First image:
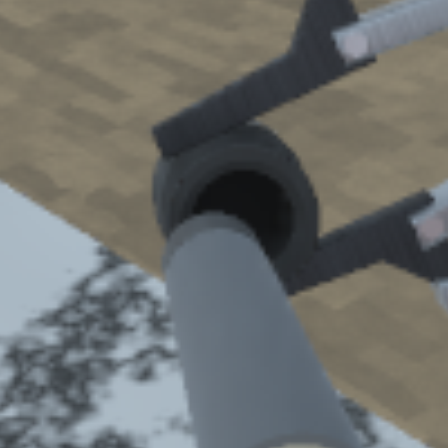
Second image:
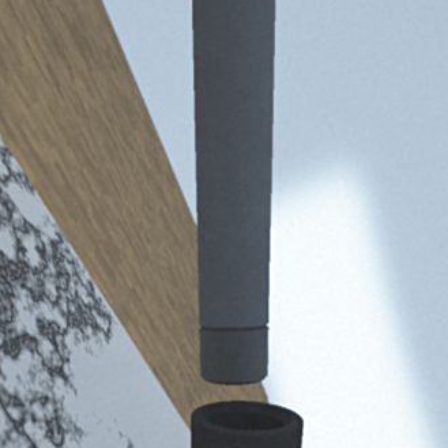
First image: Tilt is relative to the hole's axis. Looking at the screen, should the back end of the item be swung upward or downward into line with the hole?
upward
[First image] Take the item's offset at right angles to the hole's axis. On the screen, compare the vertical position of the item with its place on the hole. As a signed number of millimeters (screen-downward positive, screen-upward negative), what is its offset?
+5.6 mm
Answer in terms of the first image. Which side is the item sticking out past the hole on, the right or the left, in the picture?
left
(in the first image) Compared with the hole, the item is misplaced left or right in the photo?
Left
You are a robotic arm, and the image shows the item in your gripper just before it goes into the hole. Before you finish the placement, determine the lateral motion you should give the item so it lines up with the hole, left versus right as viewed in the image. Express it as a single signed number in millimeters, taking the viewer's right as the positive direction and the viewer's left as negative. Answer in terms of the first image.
+6.3 mm
